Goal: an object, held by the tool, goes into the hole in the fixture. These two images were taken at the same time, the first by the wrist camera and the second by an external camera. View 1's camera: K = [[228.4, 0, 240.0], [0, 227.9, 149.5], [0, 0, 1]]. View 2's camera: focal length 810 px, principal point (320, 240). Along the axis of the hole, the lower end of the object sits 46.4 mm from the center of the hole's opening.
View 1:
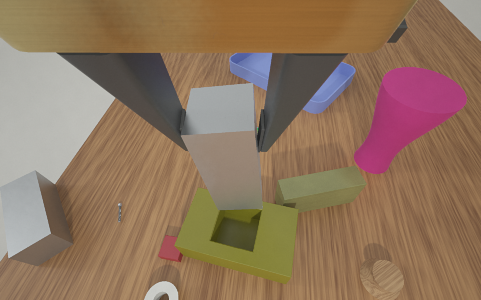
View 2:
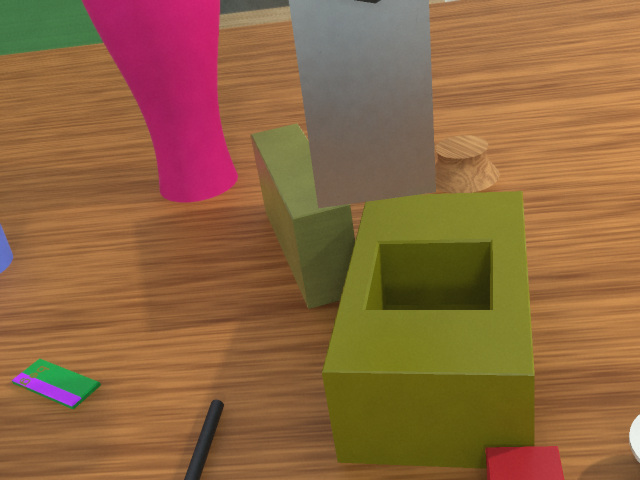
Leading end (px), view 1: (240, 189)
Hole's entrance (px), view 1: (236, 224)
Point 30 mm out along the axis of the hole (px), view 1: (235, 214)
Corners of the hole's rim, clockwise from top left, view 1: (223, 201), (261, 209), (252, 251), (210, 240)
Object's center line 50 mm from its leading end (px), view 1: (233, 161)
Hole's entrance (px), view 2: (430, 272)
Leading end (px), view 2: (369, 169)
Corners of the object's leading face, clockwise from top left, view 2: (310, 149), (416, 135), (436, 192), (318, 208)
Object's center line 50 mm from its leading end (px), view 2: (358, 43)
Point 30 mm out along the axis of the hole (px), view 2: (425, 207)
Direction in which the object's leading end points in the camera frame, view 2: [0.12, 0.80, 0.59]
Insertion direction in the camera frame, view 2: [0.14, 0.84, 0.52]
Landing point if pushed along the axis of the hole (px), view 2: (381, 271)
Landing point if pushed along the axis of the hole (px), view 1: (242, 208)
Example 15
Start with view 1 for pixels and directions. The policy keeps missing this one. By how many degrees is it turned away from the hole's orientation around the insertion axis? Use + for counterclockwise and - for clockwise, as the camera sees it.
14°
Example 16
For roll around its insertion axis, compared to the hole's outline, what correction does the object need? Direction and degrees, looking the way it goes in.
Clockwise 14°
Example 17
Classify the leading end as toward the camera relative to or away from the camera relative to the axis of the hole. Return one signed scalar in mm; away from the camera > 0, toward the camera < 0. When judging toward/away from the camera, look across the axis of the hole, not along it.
17.9
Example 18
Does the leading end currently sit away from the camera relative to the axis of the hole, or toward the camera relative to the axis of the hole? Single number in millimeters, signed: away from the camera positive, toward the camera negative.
17.9
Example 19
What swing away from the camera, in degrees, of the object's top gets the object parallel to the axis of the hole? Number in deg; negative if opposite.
0
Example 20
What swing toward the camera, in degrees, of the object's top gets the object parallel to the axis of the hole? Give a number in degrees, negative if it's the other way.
0
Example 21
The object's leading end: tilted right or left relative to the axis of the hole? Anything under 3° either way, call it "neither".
Right
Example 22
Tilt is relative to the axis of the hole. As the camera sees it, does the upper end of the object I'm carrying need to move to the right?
Yes
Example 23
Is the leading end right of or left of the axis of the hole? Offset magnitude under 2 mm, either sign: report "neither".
Right
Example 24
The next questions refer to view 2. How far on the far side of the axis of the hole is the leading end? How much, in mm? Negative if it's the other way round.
3.7
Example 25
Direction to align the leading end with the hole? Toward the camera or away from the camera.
Toward
